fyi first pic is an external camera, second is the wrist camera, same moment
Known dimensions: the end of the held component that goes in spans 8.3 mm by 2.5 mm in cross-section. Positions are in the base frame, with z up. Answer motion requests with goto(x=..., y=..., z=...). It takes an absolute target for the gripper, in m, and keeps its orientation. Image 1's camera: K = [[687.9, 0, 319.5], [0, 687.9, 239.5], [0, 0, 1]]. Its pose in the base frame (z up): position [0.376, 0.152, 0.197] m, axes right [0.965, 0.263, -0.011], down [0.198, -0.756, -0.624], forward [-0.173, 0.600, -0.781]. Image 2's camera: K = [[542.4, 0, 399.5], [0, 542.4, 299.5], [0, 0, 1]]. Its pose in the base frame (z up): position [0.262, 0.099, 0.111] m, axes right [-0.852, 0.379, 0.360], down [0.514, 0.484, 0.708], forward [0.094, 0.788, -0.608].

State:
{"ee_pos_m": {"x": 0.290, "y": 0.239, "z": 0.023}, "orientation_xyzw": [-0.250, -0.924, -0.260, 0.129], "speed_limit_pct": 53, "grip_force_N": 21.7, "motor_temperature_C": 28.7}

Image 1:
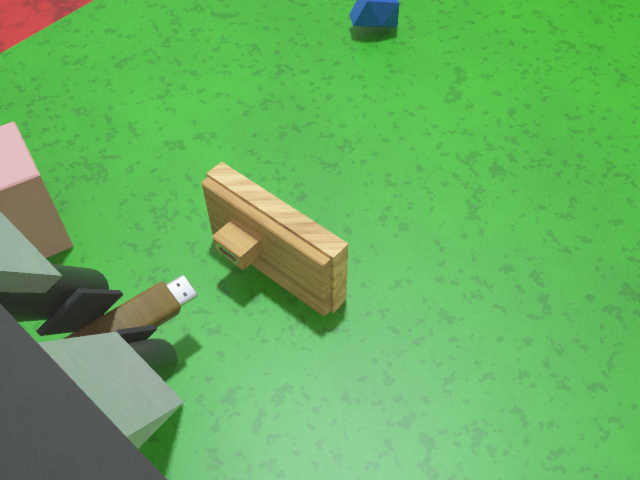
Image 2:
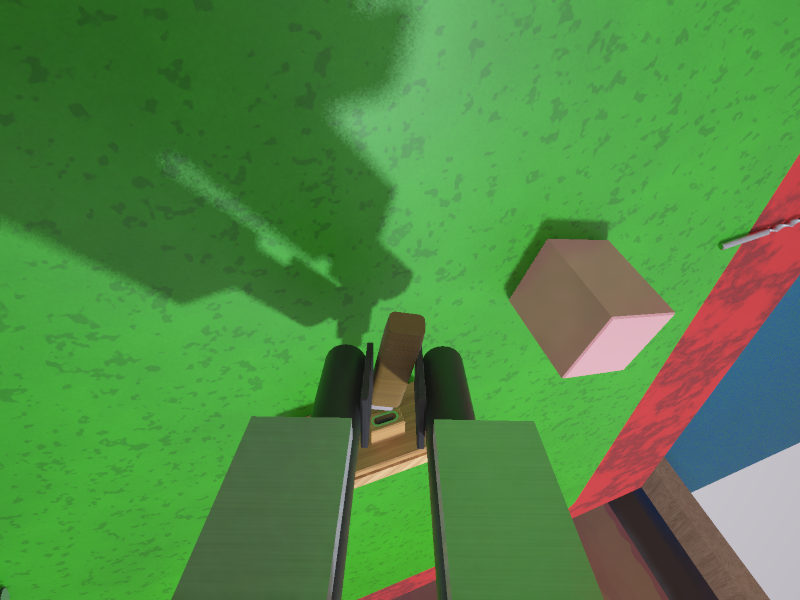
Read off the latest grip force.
21.7 N
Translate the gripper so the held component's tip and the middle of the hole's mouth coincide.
goto(x=0.295, y=0.257, z=0.018)
